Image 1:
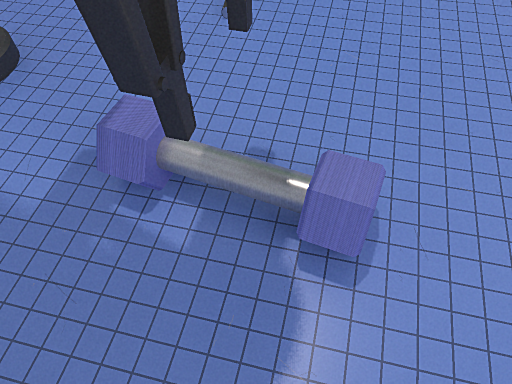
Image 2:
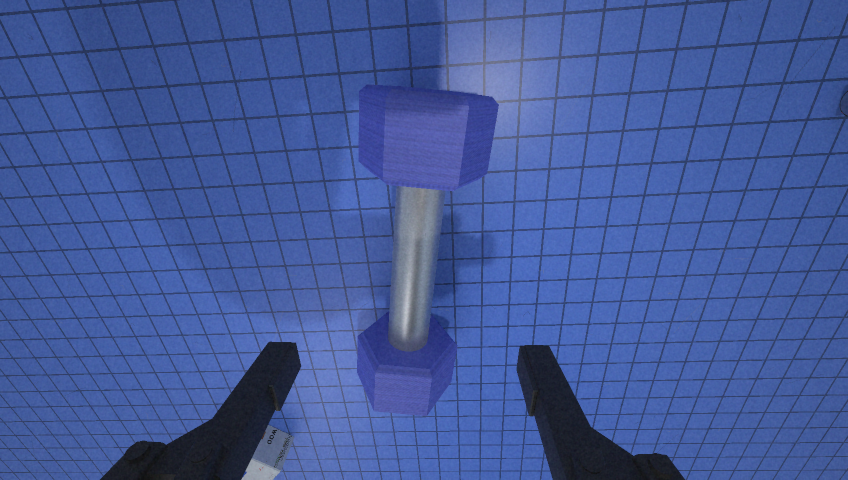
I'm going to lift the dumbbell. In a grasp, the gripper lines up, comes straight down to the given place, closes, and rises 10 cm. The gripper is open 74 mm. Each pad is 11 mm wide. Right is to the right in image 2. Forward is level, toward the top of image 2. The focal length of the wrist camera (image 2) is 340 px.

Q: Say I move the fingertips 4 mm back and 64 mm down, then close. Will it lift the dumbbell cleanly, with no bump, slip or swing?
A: No.

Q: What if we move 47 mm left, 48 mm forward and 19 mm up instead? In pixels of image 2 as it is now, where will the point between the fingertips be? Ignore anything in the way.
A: (194, 251)

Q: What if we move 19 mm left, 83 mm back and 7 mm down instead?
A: (370, 479)

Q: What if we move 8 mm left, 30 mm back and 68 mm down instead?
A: (403, 305)

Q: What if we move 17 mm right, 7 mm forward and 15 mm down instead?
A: (456, 312)

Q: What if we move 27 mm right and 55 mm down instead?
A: (472, 273)

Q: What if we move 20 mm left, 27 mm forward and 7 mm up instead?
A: (334, 302)

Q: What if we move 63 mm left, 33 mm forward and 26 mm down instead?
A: (240, 232)
